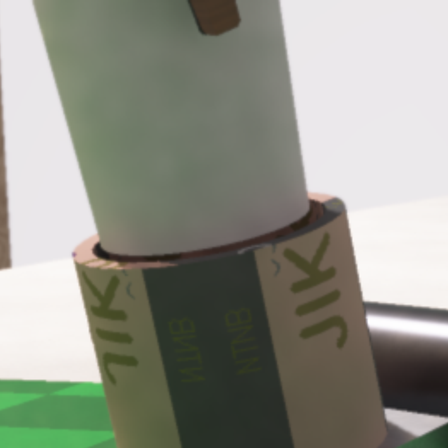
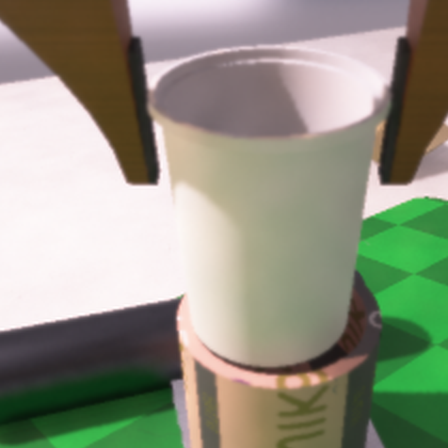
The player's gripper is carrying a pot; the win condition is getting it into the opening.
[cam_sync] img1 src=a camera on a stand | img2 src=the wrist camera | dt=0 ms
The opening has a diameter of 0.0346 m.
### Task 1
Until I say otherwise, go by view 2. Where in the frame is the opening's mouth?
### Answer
(279, 312)
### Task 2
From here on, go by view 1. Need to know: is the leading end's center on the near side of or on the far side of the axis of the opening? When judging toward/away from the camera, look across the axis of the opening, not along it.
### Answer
far side
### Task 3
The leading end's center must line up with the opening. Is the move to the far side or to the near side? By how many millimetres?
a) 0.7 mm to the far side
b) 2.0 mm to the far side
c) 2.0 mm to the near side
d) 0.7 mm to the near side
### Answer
c
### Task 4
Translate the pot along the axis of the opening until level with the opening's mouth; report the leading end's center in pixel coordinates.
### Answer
(206, 225)
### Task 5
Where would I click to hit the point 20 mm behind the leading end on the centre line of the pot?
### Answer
(177, 92)
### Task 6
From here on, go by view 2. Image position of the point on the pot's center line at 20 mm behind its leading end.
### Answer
(269, 226)
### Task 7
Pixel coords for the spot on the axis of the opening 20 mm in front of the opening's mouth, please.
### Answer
(280, 228)
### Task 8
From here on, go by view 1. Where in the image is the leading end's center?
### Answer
(205, 224)
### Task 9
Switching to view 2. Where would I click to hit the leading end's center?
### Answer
(269, 310)
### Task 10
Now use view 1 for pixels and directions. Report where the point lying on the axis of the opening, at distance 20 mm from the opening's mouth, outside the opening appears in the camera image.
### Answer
(181, 94)
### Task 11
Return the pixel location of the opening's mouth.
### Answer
(209, 228)
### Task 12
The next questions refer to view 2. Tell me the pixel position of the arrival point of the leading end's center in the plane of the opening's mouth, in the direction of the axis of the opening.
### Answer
(269, 311)
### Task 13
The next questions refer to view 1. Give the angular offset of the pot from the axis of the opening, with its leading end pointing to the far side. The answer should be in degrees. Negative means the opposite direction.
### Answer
0
